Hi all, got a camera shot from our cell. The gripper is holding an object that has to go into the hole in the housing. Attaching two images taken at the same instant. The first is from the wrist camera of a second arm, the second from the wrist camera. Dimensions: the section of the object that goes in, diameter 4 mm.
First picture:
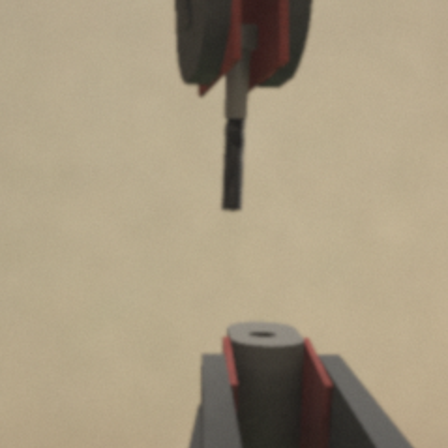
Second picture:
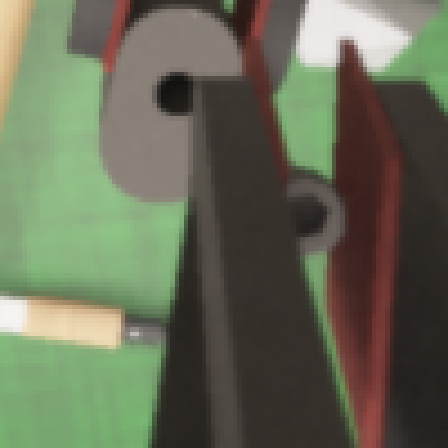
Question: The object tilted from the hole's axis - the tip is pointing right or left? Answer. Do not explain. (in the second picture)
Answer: left
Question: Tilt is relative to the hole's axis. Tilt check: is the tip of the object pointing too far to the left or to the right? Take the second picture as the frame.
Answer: left
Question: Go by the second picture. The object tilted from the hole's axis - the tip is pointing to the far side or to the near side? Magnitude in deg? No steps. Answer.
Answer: 9° to the far side
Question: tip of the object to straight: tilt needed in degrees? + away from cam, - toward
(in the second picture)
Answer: -9°
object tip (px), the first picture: (231, 209)
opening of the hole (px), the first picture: (262, 334)
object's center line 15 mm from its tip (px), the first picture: (235, 120)
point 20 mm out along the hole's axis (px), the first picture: (265, 224)
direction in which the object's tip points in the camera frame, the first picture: [-0.02, 0.95, 0.33]
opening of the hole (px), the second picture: (177, 94)
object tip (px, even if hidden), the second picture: (258, 156)
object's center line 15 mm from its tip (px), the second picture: (279, 183)
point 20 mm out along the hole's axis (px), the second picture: (186, 152)
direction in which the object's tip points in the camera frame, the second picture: [-0.01, -0.05, 1.00]
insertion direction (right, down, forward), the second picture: [0.02, -0.21, 0.98]
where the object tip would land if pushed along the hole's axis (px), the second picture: (239, 90)
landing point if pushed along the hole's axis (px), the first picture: (228, 336)
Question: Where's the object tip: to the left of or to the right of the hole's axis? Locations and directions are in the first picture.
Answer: left
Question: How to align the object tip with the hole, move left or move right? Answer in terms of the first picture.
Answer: right
